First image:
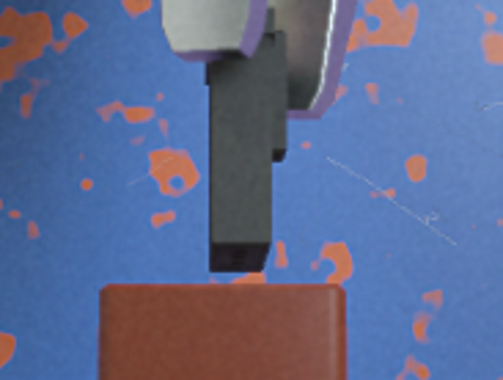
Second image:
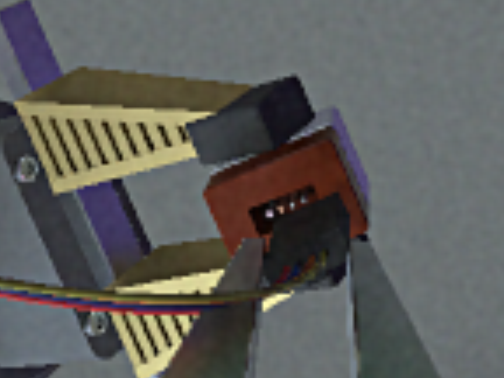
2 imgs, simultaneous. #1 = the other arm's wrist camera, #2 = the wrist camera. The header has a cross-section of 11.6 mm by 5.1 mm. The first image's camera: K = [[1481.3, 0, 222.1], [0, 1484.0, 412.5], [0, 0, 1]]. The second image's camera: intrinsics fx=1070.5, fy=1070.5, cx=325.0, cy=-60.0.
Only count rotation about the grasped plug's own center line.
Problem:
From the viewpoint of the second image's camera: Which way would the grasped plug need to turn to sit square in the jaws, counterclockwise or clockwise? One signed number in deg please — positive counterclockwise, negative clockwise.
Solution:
-26.7
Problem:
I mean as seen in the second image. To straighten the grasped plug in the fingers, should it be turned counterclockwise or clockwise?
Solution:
Clockwise
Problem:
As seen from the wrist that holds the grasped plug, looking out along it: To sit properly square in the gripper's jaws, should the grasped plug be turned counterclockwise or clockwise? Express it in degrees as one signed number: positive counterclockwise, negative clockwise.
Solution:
-26.7
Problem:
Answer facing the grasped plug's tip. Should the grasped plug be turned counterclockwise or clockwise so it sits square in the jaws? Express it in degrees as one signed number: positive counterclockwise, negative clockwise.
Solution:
26.7
